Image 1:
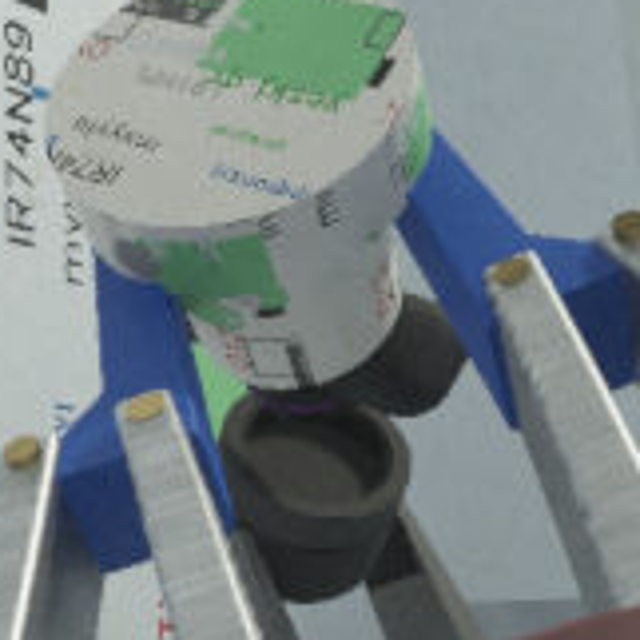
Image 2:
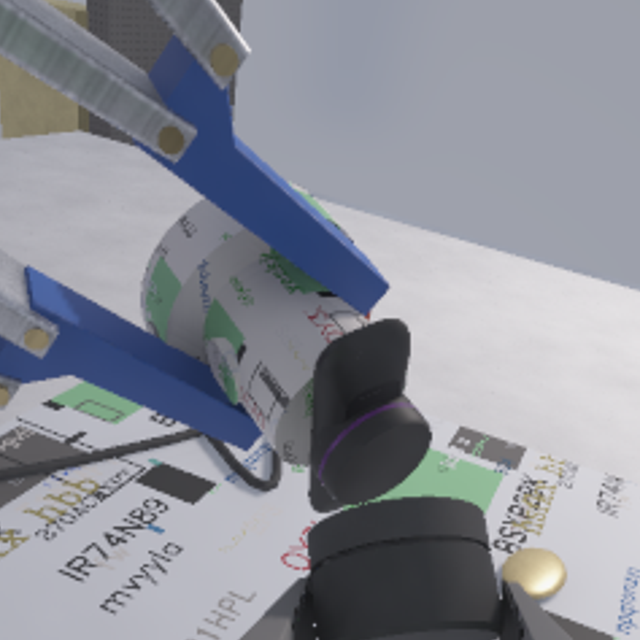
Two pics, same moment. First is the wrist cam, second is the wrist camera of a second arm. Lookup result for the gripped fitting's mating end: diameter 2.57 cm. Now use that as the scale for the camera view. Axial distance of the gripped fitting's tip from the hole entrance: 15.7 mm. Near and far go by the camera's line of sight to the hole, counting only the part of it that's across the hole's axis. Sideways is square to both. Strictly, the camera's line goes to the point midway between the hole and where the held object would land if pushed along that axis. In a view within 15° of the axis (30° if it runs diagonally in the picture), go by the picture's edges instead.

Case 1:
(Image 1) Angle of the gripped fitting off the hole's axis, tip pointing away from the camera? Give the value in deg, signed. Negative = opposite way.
+19
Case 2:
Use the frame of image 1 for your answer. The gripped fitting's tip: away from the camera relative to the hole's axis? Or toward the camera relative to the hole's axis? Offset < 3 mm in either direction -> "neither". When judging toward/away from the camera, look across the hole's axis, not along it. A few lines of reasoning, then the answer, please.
Image 1: tip at (316, 362), hole at (318, 445)
Image 2: tip at (384, 465), hole at (394, 527)
Let g be the gap along the axis, d the offset away from image 1's camera, and s the offset to the right in image 1
s ≈ -4.9 mm
In image 1 it looks 13.3 mm out along the axis: 0.74 g + 0.67 d + 0.01 s = 13.3
In image 2 it looks 13.4 mm out along the axis: 0.95 g - 0.16 d + 0.26 s = 13.4
Solving: g = 15.9 mm, d = 2.4 mm
=> neither
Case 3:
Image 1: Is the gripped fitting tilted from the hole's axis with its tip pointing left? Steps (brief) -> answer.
Tip at (316, 362)
50 mm back along its center line: (252, 159)
If it were straight, that would be at (387, 110)
The difference has a component of 113.8 px left
At about 6.69 px/mm, that's 113.8 / 6.69 = 17.0 mm
Its rear end leans asin(17.0 / 50) = 20° that way, so its tip points right
=> No
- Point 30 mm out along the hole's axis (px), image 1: (361, 314)
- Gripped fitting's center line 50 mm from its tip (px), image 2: (271, 319)
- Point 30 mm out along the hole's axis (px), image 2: (376, 393)
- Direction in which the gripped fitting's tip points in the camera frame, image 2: [0.51, 0.74, -0.45]
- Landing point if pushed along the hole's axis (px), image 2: (393, 535)
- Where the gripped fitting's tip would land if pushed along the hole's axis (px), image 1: (295, 428)
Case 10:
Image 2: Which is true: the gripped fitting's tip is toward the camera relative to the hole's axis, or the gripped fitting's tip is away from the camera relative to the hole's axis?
Away
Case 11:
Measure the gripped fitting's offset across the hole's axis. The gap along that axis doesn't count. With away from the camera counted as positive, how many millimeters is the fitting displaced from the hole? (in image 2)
5.4 mm
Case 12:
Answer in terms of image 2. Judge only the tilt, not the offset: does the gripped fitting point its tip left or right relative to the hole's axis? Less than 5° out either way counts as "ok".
Right
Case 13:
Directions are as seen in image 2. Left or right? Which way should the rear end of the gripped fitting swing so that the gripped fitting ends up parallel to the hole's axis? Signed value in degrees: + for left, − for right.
-26
